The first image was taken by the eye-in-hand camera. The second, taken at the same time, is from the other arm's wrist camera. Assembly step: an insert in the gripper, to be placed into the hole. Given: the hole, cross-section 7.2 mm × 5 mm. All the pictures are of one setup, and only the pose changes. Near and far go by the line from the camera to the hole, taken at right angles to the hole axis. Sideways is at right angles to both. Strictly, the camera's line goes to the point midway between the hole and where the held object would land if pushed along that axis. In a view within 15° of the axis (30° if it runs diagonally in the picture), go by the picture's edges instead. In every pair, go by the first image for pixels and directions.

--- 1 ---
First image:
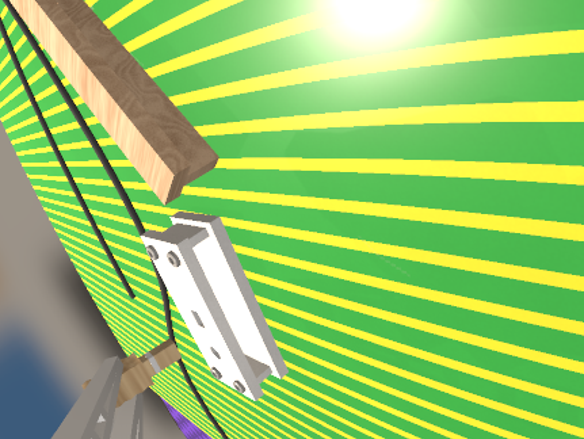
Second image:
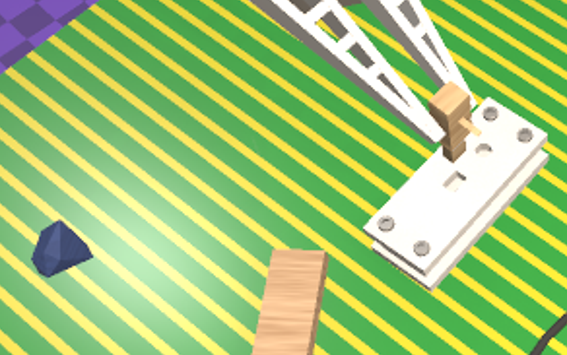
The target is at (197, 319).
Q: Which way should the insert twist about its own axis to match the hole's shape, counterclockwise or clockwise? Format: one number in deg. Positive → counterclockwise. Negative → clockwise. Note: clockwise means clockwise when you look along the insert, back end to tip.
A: 2
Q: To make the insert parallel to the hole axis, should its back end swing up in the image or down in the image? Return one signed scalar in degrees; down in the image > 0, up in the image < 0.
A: 4
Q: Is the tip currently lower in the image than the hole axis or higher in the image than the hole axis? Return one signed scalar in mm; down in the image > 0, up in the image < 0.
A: 3
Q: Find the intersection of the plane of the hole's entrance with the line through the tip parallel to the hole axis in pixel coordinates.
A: (202, 327)

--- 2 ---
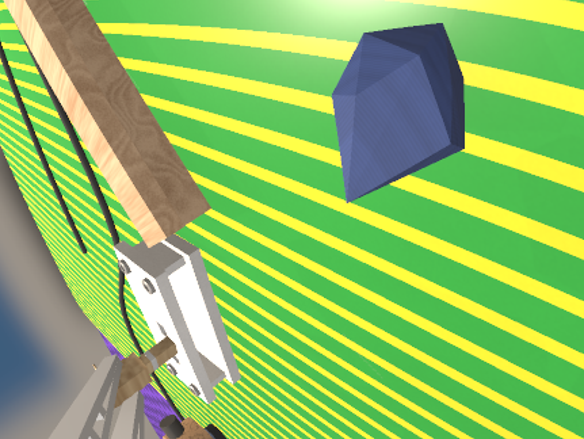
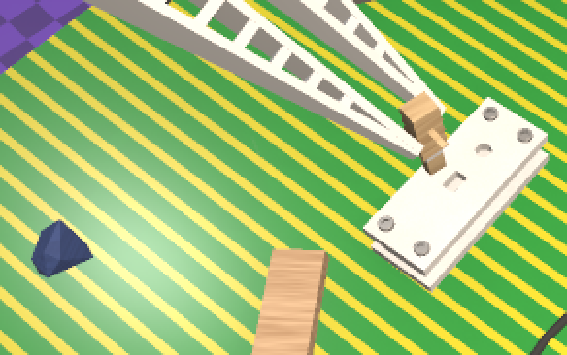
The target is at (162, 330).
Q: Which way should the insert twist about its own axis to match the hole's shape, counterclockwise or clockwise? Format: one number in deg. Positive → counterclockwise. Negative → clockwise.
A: 14
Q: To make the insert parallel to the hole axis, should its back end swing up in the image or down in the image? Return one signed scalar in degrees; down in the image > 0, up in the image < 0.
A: 0
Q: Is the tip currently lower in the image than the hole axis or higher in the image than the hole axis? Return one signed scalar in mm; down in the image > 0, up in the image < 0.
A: 6
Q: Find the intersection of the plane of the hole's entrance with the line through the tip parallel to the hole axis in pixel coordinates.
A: (176, 342)

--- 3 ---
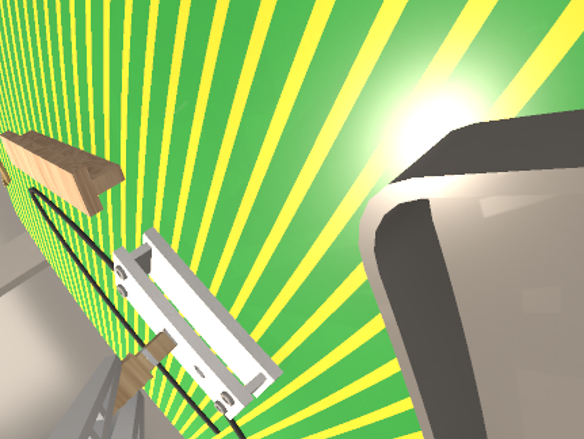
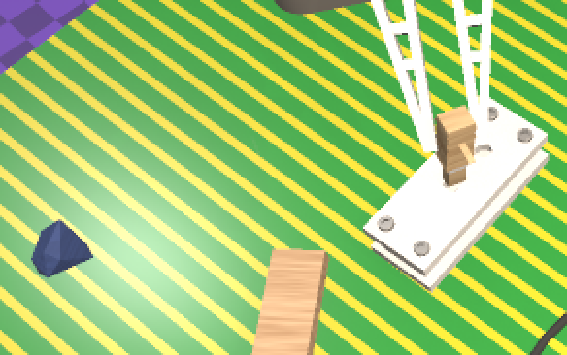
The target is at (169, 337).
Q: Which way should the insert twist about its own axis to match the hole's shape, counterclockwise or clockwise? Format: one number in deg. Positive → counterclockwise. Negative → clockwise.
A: 24
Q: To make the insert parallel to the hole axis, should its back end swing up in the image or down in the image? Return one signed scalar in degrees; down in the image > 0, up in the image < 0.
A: -7
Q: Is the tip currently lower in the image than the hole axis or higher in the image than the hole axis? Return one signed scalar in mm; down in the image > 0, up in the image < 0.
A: 0
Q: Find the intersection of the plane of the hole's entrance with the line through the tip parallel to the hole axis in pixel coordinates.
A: (170, 337)

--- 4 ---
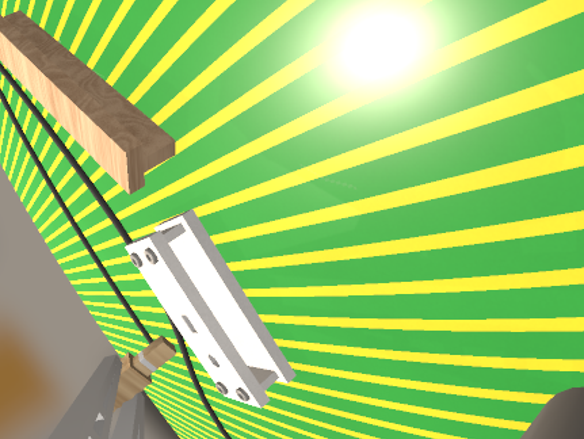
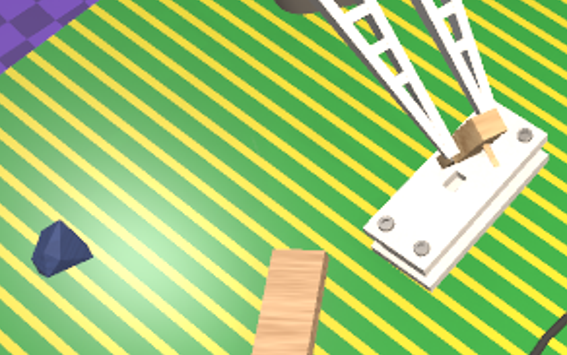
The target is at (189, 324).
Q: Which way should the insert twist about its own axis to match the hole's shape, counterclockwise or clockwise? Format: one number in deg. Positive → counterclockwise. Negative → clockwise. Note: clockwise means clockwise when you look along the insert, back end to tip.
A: 17
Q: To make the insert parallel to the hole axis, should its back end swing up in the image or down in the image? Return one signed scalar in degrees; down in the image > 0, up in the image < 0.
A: -1
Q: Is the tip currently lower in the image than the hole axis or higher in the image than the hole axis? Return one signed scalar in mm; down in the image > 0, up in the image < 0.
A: 1
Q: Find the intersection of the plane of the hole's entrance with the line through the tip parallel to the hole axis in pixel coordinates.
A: (192, 325)
